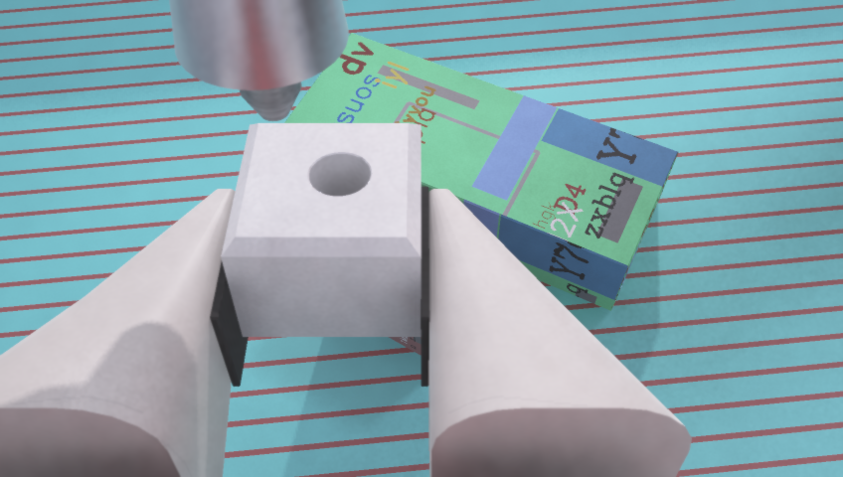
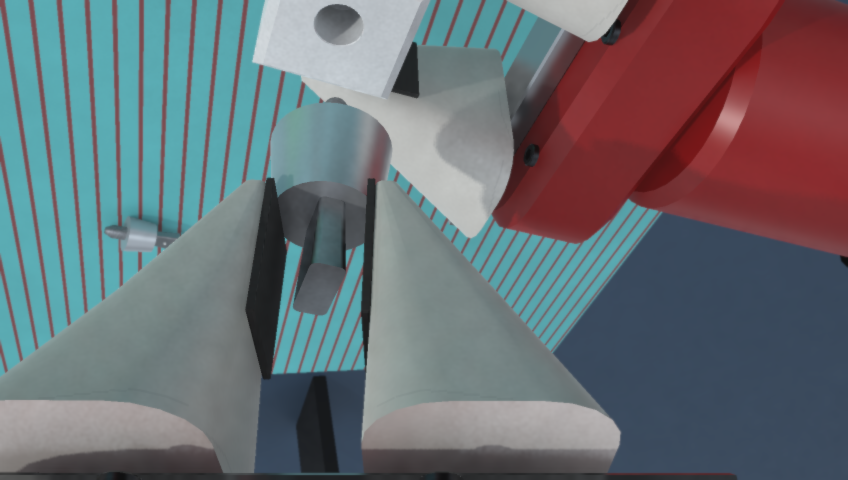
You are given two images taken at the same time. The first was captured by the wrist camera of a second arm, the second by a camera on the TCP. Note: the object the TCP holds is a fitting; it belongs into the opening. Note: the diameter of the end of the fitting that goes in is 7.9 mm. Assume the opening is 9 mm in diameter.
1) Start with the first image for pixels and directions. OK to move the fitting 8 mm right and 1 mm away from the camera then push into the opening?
Yes. It's already straight, so go ahead.
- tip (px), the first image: x=274, y=112
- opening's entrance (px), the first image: x=339, y=173
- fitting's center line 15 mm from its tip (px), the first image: x=258, y=12
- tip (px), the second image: x=335, y=105
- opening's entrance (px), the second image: x=339, y=25
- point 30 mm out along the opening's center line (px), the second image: x=328, y=136
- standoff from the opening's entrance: 13 mm
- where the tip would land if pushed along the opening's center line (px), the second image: x=340, y=59
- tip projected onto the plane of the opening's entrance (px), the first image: x=286, y=184

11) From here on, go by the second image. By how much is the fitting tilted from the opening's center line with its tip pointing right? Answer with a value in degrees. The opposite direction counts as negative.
0

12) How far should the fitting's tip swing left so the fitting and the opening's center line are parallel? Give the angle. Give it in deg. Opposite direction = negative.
0
